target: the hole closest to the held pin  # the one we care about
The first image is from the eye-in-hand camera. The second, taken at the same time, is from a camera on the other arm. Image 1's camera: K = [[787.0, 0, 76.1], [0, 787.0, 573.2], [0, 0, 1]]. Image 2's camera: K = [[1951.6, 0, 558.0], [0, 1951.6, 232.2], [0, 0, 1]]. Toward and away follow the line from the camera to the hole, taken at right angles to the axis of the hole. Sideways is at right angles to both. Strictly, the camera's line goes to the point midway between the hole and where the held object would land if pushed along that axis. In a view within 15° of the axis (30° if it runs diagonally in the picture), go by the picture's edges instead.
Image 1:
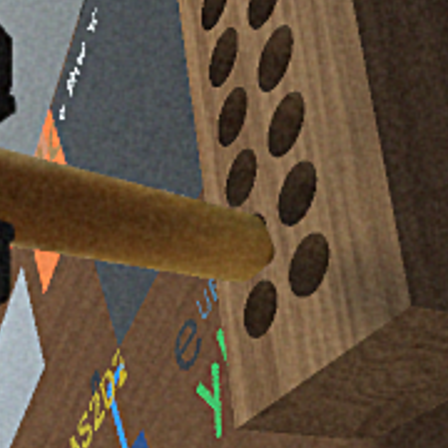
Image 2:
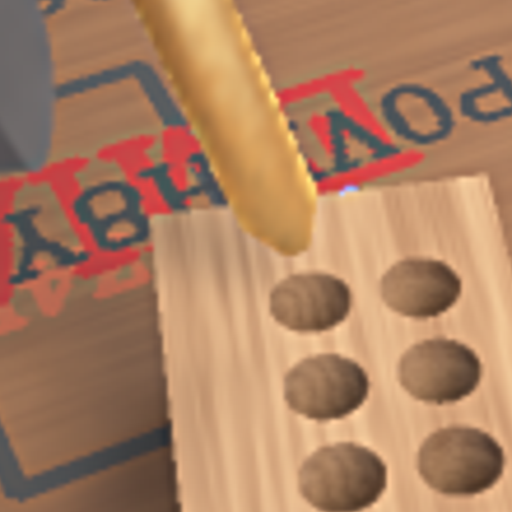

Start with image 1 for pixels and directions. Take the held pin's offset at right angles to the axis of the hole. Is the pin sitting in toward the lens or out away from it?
in
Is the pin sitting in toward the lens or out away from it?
in
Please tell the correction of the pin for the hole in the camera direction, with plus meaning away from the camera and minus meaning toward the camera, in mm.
+1.3 mm
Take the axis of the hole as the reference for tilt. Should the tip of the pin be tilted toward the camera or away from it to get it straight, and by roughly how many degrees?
Toward the camera, 21°
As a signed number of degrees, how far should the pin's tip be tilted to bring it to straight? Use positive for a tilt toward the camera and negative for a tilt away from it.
+21°
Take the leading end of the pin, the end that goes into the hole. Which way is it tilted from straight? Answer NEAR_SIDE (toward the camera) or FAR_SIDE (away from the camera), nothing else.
FAR_SIDE
